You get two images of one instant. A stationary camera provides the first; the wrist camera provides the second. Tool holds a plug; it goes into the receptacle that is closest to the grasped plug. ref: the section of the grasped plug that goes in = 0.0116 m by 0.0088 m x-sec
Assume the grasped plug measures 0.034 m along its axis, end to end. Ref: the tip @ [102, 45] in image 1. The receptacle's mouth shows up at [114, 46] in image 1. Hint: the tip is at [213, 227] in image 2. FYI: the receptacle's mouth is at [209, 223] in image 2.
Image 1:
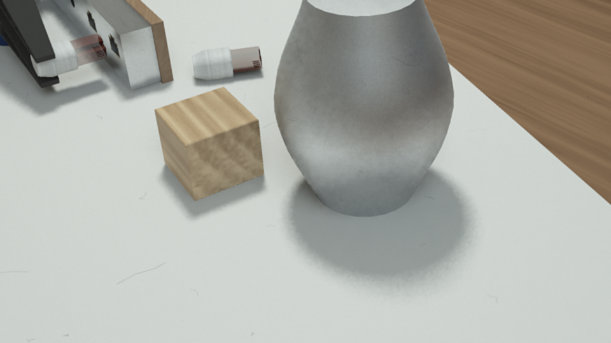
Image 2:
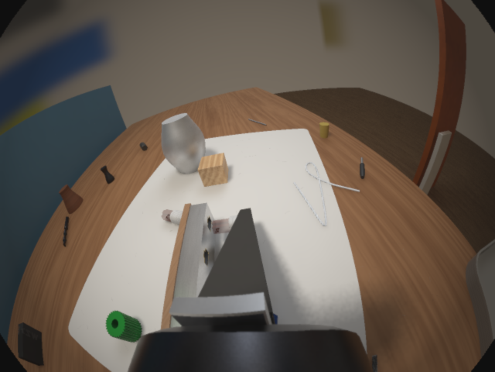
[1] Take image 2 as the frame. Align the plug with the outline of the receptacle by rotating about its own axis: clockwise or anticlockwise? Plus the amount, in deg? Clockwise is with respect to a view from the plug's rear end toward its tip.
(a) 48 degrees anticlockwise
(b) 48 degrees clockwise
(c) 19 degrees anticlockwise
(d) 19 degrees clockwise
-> c

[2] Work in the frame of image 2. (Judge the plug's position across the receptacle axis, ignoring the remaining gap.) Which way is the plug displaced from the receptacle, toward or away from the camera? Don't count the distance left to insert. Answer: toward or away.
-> toward

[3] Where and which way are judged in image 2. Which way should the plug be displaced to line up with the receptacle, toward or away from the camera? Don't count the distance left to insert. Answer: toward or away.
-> away

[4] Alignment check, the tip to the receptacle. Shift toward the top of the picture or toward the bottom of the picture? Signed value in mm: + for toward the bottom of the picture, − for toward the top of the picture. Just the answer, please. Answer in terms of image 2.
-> -3.8

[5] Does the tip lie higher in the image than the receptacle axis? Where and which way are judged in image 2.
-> no
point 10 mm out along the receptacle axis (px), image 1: [95, 52]
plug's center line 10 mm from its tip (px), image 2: [224, 225]
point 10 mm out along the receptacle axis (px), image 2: [220, 222]
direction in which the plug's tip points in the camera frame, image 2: [-0.98, 0.17, 0.05]
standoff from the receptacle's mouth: 4.4 mm
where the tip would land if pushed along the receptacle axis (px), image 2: [209, 228]
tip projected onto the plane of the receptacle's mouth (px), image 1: [110, 42]

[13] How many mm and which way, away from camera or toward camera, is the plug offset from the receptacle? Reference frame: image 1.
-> 4.5 mm away from the camera.

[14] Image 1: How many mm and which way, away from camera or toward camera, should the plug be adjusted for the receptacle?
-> 4.5 mm toward the camera.
